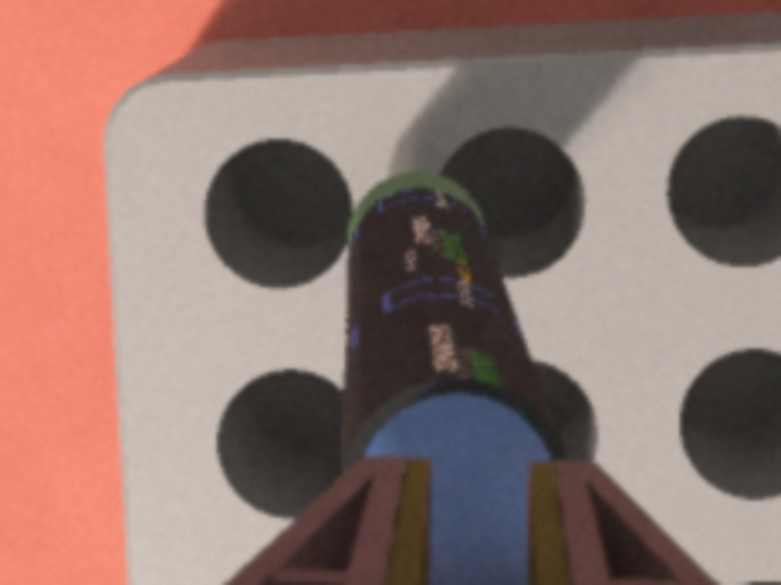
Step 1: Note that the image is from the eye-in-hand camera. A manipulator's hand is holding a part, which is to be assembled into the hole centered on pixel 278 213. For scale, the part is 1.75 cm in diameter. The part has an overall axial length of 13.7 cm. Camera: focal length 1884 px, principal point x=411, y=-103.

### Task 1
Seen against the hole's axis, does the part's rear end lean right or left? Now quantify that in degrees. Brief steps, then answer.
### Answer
Leading end at x=416, y=238
50 mm back along its center line: x=431, y=334
If it were straight, that would be at x=398, y=332
The difference has a component of 32.6 px right
At about 9.9 px/mm, that's 32.6 / 9.9 = 3.3 mm
Its rear end leans asin(3.3 / 50) = 4° that way, so its leading end points left
Answer: 4° right
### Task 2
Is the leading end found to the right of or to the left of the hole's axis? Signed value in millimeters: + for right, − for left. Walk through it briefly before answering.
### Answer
Leading end at x=416, y=238, hole at x=278, y=213
Gap along the axis ≈ 10.1 mm
Pushed straight in, it lands at x=419, y=223
Its miss has a component of 140.2 px right
Scale that way ≈ 7.5 px/mm
Offset = 140.2 / 7.5 = 18.7 mm
Answer: 18.7
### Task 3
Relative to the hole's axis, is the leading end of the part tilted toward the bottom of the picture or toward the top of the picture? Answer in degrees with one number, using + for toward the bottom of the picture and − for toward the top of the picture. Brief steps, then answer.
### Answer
Leading end at x=416, y=238
50 mm back along its center line: x=431, y=334
If it were straight, that would be at x=398, y=332
The difference has a component of 2.0 px toward the bottom of the picture
At about 9.89 px/mm, that's 2.0 / 9.89 = 0.2 mm
Its rear end leans asin(0.2 / 50) = 0° that way
Answer: 0
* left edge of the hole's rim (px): x=203, y=213
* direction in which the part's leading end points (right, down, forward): [-0.03, -0.01, 1.00]
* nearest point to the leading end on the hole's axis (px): x=270, y=227
